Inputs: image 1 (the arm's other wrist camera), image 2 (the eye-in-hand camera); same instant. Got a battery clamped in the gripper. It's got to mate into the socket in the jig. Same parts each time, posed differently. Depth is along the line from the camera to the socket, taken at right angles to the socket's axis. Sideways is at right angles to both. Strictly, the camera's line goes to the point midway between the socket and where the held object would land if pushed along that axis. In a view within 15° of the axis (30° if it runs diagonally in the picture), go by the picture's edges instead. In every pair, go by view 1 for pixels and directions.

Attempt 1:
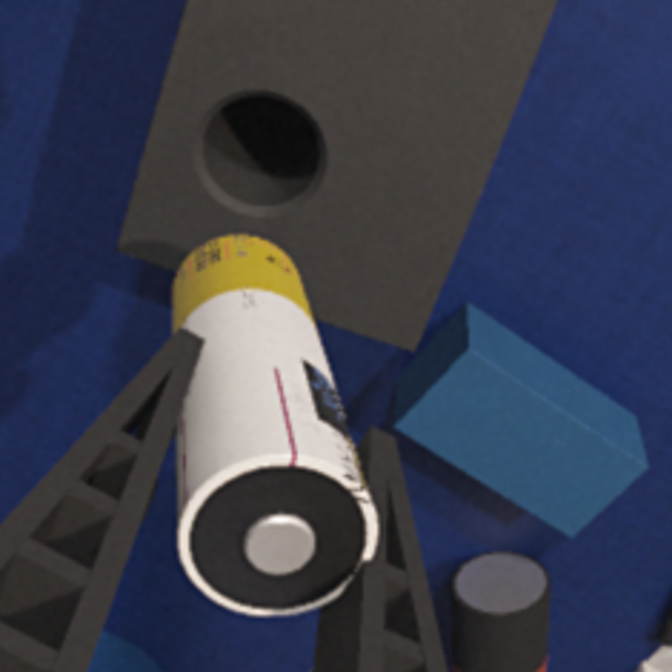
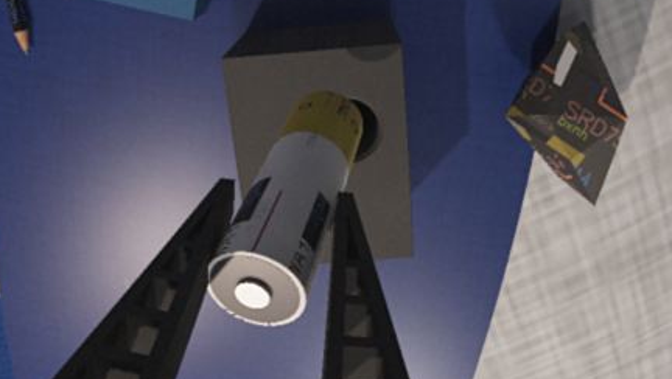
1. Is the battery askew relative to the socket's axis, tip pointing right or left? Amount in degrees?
left, 10°
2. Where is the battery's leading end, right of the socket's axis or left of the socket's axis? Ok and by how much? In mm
right, 5.2 mm

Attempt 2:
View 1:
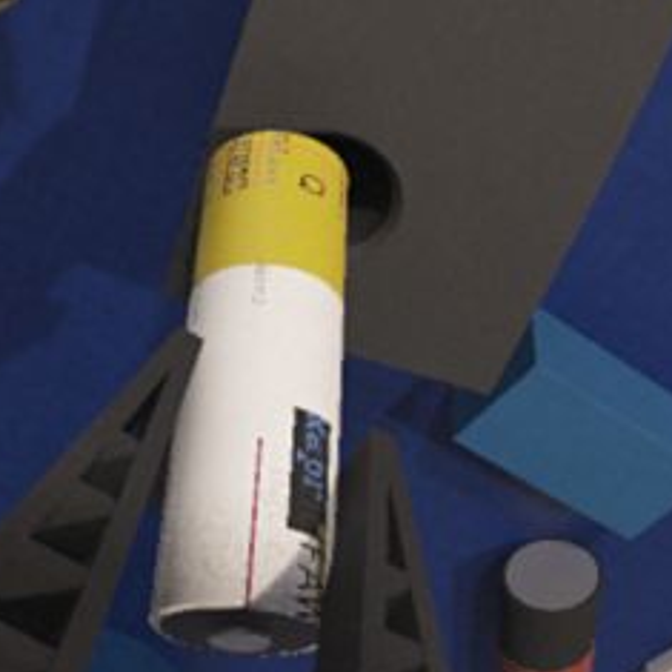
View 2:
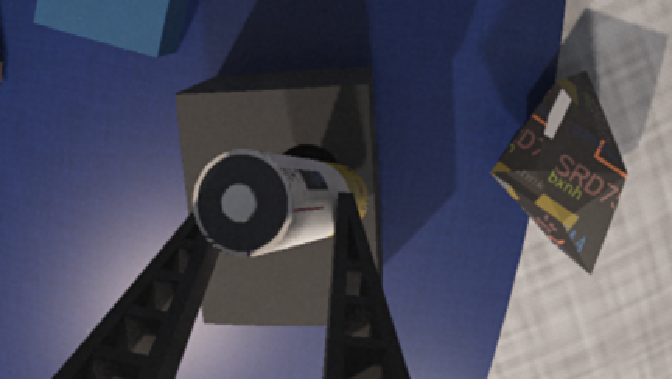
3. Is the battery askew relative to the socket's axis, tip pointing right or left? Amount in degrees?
left, 6°
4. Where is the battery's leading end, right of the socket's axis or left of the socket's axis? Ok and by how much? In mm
left, 7.9 mm
